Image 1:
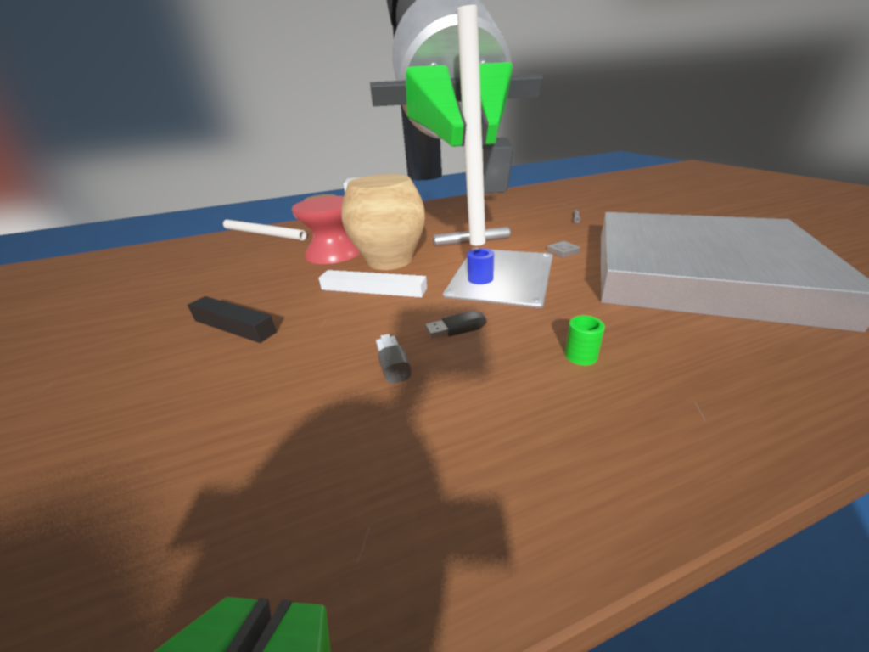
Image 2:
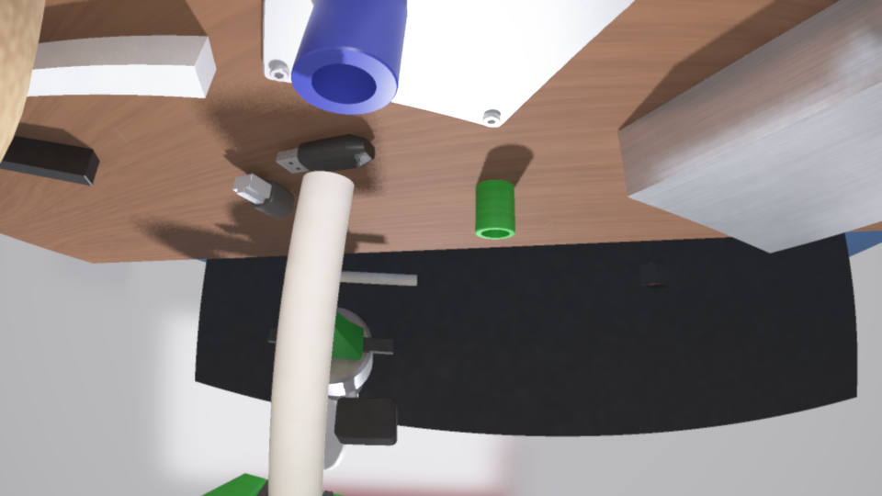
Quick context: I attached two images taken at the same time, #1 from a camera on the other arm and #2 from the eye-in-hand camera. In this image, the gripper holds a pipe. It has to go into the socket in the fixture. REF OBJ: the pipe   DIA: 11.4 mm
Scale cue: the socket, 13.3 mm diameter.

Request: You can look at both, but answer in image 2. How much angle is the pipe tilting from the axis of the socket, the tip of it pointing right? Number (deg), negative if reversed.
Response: 2.2

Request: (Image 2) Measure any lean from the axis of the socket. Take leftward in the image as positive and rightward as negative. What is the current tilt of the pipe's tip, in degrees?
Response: -2.2°

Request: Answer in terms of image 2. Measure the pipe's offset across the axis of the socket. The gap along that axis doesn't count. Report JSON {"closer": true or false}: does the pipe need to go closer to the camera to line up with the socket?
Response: {"closer": true}

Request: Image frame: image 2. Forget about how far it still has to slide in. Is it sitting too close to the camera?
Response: No

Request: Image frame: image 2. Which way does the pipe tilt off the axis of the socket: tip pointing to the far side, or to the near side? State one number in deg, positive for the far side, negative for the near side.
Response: -1.4
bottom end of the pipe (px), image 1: (477, 242)
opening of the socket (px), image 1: (480, 253)
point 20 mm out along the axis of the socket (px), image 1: (480, 228)
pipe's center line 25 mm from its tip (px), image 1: (476, 208)
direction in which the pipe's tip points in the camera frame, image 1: [0.10, 0.83, 0.55]
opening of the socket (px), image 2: (343, 85)
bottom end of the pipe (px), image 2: (328, 182)
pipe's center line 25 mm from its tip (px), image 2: (309, 296)
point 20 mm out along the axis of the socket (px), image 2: (327, 174)
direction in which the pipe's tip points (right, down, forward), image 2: [0.08, -0.97, 0.25]
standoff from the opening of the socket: 15 mm
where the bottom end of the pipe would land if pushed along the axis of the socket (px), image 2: (338, 124)
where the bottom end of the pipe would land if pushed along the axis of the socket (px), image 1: (477, 260)

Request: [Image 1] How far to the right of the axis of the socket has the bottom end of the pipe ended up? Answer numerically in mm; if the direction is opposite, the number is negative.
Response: -2

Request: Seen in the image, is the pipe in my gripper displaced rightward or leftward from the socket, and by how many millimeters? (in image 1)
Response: Leftward, 2 mm
